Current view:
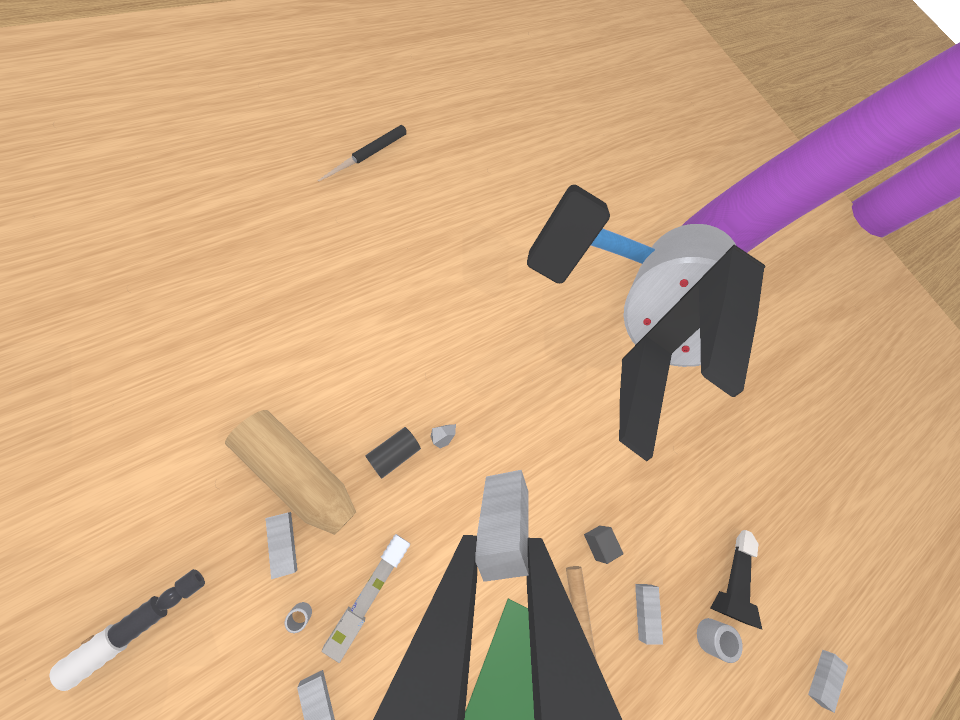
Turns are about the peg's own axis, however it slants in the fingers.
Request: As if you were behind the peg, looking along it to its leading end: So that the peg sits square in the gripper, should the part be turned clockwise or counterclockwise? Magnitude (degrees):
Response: 17.2 degrees clockwise
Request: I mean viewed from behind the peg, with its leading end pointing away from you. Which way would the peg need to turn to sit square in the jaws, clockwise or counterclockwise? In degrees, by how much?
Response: 17.2 degrees clockwise
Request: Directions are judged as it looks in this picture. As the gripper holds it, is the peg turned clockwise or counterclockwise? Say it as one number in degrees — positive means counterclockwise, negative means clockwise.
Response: 17.2
